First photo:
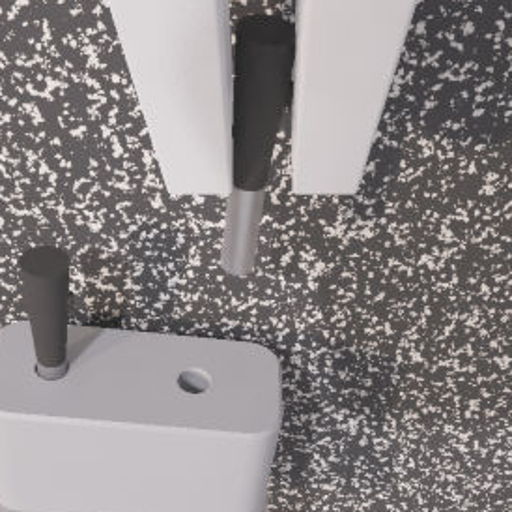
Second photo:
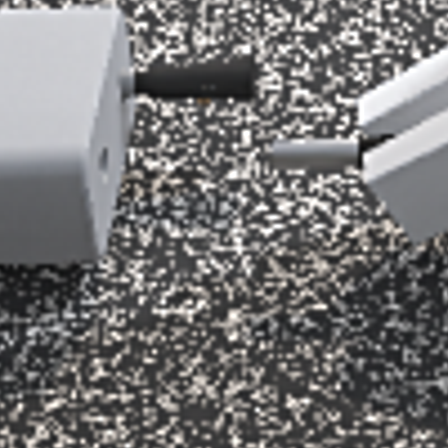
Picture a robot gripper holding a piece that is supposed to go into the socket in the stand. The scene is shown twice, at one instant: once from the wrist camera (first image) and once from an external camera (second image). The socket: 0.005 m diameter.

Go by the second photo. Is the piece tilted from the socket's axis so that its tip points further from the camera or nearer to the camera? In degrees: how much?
0°

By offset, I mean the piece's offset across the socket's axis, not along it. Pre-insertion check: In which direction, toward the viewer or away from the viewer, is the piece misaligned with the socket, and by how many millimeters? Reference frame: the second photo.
Toward the viewer, 5.1 mm

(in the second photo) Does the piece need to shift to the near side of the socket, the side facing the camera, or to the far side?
far
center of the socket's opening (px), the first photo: (194, 380)
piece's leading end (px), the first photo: (236, 264)
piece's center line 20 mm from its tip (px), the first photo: (255, 128)
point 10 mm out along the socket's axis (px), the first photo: (198, 334)
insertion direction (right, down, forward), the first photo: [-0.13, 0.65, 0.75]
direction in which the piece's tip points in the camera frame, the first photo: [-0.13, 0.65, 0.75]
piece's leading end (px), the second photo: (273, 155)
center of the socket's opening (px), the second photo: (104, 164)
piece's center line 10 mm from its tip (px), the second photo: (339, 153)
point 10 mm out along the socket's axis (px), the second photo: (170, 162)
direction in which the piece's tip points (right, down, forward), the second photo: [-1.00, 0.04, 0.00]
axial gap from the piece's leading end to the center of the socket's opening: 26.3 mm
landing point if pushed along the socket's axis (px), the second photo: (98, 161)
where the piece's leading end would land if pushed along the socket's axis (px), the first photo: (218, 398)
